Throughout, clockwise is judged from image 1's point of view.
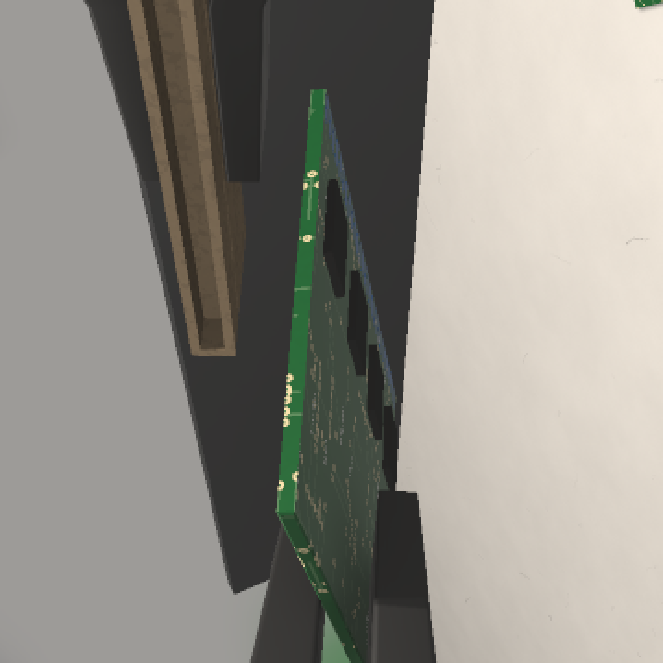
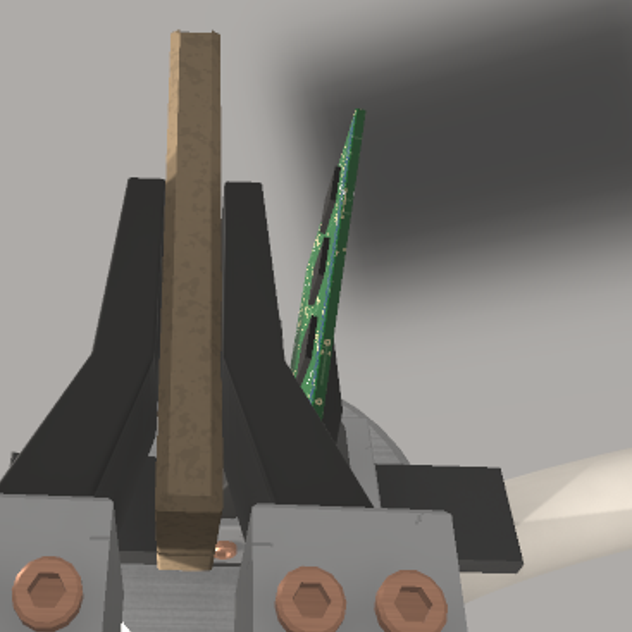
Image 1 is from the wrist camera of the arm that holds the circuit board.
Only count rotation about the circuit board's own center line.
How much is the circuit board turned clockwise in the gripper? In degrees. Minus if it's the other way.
-11
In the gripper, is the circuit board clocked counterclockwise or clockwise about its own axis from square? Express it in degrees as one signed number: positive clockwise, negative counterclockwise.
-11
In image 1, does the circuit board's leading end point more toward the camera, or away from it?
away
